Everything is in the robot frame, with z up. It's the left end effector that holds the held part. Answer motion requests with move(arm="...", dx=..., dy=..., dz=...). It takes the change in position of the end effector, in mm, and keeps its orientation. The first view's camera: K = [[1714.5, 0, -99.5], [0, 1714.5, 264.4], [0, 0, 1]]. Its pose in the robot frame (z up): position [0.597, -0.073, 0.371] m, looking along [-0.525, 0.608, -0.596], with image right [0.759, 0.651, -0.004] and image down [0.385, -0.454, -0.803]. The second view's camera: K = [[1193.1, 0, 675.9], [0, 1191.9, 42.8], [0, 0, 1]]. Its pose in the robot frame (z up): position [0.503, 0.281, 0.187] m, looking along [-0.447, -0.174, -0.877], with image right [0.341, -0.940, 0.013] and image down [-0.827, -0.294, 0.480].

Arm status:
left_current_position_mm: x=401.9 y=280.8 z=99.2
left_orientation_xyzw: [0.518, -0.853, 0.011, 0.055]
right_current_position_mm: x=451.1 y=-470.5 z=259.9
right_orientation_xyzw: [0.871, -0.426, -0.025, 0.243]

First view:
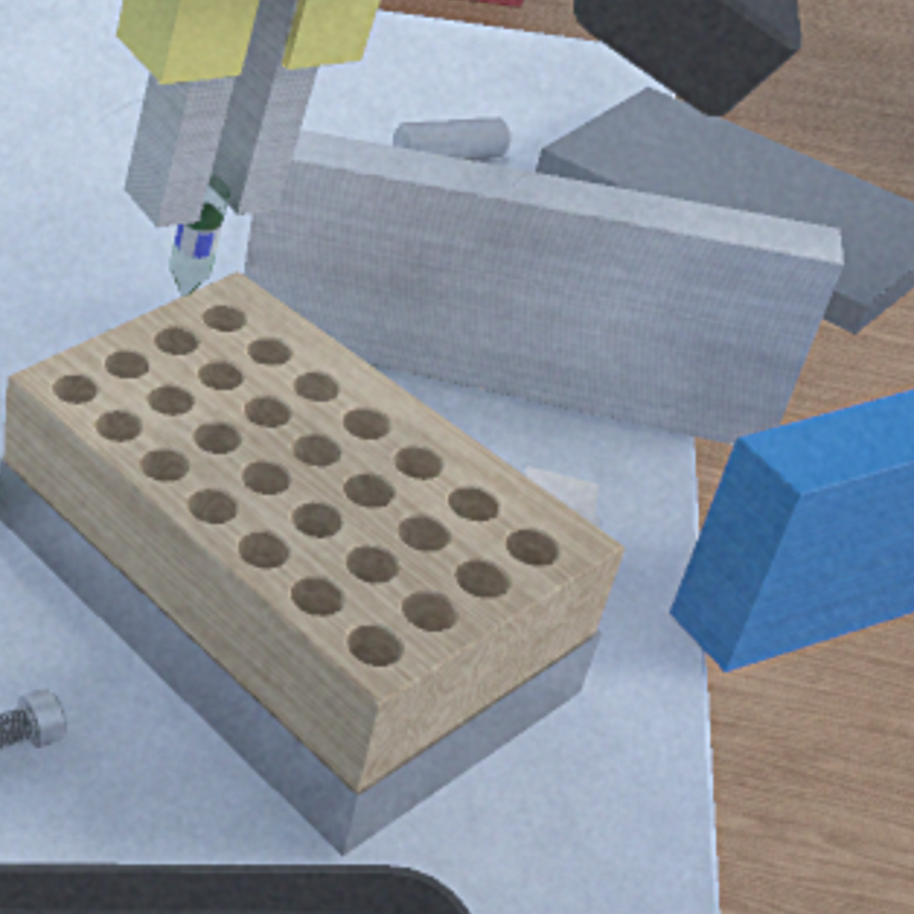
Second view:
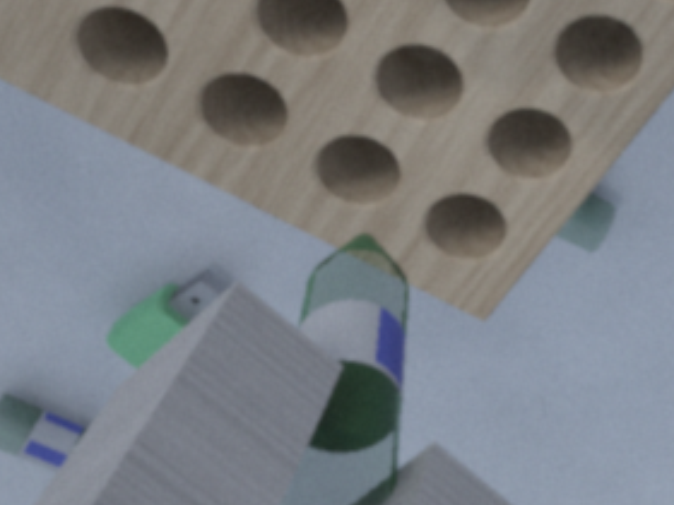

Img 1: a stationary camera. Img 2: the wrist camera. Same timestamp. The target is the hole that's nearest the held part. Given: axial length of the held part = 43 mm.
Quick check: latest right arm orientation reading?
[0.871, -0.426, -0.025, 0.243]
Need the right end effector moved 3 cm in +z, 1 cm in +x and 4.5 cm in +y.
move(arm="right", dx=10.0, dy=45.0, dz=30.0)
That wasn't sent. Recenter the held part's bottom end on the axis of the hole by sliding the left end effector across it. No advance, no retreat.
move(arm="left", dx=-0.8, dy=0.1, dz=0.0)
